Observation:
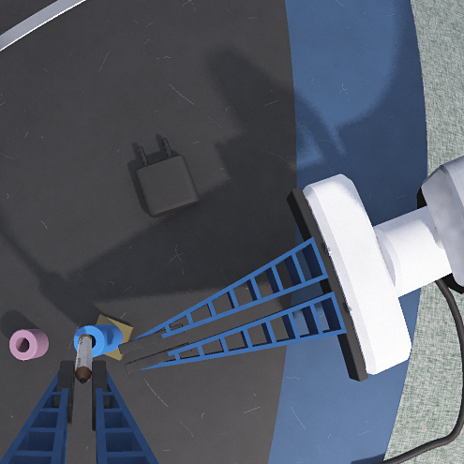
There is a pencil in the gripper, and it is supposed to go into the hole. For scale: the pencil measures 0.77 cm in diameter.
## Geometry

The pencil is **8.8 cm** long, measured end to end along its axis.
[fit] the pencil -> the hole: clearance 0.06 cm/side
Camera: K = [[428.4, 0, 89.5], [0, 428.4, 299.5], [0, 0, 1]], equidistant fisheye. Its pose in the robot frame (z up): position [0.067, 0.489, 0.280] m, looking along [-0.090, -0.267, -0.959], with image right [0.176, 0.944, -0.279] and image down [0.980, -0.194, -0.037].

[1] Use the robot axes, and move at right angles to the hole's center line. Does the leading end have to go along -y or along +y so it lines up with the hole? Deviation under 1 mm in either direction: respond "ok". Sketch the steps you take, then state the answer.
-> Move toward the bottom of the picture ≈ 1.4 mm, along [1.00, 0.01, 0.00]
Move to the far side ≈ 0.4 mm, along [0.01, -1.00, 0.00]
y: 1.4 × 0.01 + 0.4 × -1.0 = -0.4 mm
=> ok
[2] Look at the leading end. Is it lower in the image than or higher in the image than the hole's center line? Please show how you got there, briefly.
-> Leading end at (85, 339), hole at (88, 341)
Gap along the axis ≈ 7.5 mm
Pushed straight in, it lands at (88, 339)
Its miss has a component of 2.4 px toward the top of the picture
Scale that way ≈ 1.68 px/mm
Offset = 2.4 / 1.68 = 1.4 mm
=> higher
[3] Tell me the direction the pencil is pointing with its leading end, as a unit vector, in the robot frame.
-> [-0.18, -0.25, -0.95]
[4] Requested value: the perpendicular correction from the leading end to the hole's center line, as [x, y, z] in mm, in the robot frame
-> [1.4, -0.4, 0.0]
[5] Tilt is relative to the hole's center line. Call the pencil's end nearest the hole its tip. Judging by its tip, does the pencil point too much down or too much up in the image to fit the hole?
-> up
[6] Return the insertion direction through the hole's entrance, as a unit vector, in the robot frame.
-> [0.00, 0.00, -1.00]
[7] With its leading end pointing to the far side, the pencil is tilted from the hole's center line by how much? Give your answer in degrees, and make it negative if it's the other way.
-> 14
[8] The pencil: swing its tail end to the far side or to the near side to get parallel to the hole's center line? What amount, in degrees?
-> far side, 14°
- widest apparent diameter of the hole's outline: 15 px
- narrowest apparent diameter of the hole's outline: 14 px
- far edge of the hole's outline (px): (81, 343)
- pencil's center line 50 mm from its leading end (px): (84, 359)
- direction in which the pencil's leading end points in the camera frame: [0.00, -0.09, 1.00]
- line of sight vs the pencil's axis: 11°
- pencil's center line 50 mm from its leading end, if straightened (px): (54, 345)
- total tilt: 18°
